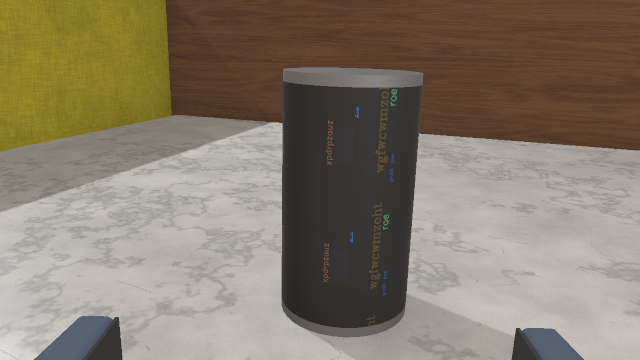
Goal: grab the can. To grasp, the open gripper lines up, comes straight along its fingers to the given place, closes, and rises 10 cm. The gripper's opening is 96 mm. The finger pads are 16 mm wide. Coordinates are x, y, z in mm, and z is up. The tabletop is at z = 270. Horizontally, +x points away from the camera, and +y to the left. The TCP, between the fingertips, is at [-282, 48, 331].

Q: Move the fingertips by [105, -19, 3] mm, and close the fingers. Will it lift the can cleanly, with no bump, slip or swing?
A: No.

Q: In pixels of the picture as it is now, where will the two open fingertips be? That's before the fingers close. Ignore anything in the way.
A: [253, 204] and [467, 210]

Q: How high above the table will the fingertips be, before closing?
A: 64 mm

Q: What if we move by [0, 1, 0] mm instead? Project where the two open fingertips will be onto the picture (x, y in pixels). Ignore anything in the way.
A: [119, 344] and [509, 355]
